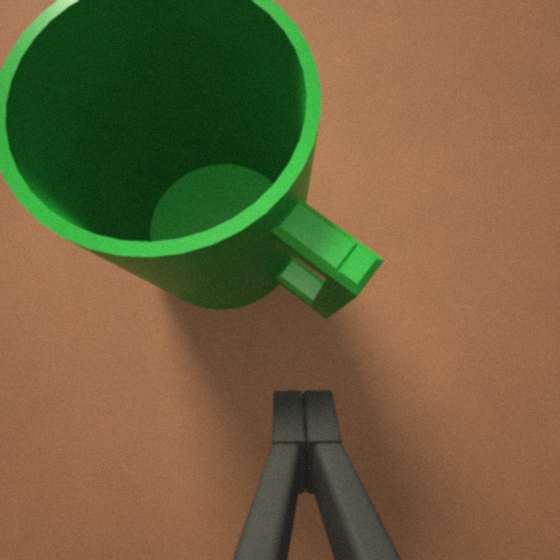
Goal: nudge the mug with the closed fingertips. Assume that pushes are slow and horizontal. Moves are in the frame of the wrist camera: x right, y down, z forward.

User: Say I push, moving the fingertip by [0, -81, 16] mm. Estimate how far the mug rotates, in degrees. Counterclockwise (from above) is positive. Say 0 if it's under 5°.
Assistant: 36

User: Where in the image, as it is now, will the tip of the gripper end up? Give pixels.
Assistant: [300, 183]
